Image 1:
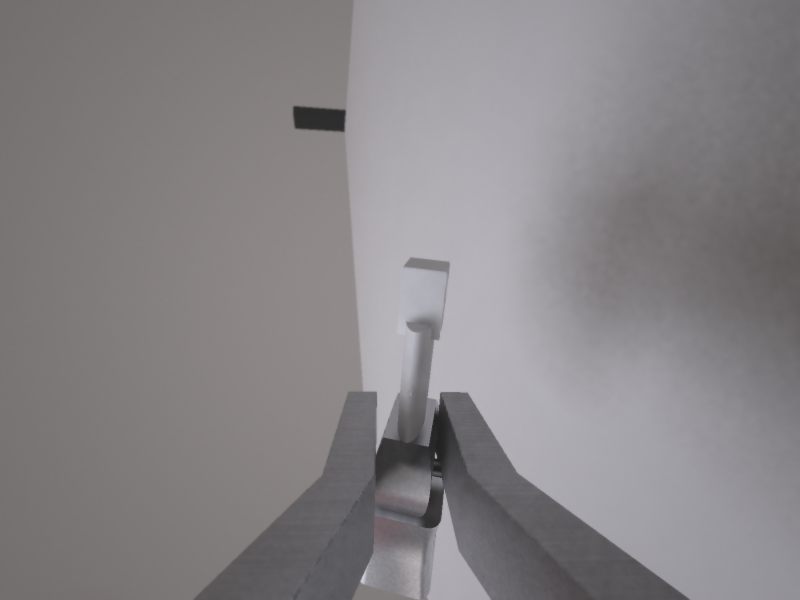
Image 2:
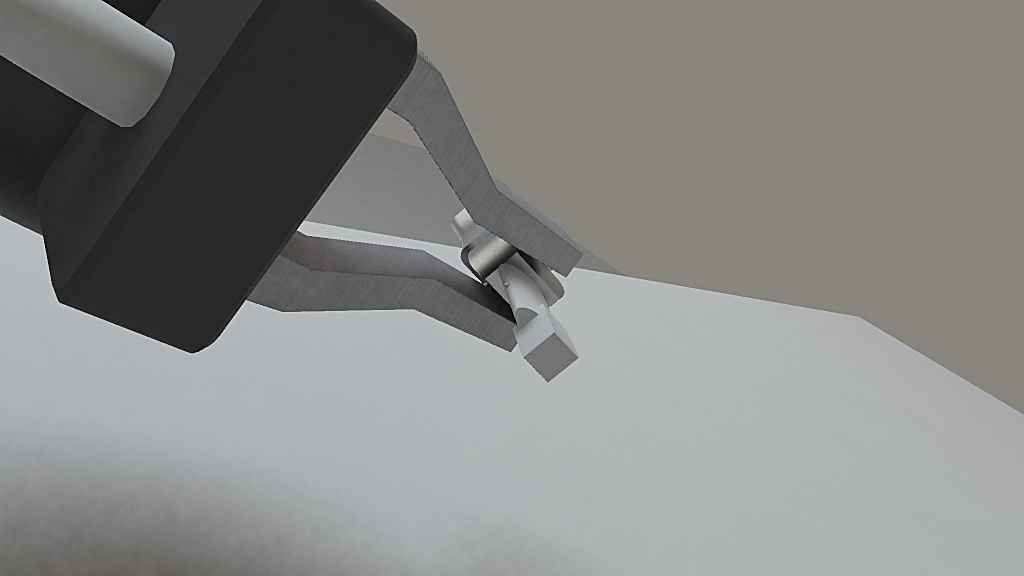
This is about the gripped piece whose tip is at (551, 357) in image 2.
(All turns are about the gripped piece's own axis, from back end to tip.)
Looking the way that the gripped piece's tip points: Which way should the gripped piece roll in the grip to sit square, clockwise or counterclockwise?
clockwise
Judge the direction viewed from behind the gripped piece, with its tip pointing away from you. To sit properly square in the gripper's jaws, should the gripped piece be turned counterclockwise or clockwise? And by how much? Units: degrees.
clockwise, 15°
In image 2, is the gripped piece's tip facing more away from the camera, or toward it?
toward
